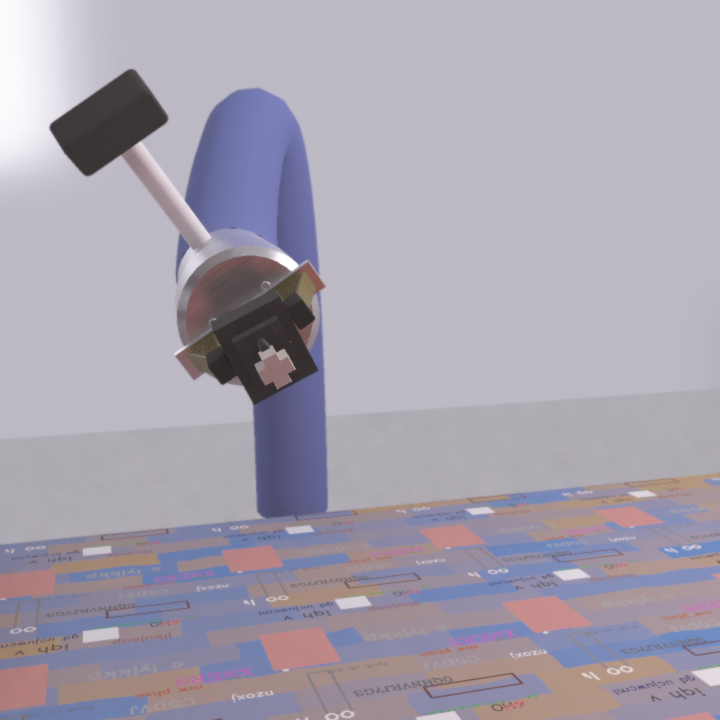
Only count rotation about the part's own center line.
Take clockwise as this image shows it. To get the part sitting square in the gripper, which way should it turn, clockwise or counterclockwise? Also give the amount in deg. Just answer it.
counterclockwise, 7.8°
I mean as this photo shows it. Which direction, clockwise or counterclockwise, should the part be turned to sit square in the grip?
counterclockwise
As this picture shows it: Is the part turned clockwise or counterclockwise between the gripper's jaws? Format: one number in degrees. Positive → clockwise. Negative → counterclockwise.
7.8
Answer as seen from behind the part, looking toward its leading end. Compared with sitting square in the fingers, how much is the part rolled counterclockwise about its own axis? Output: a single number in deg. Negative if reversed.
7.8
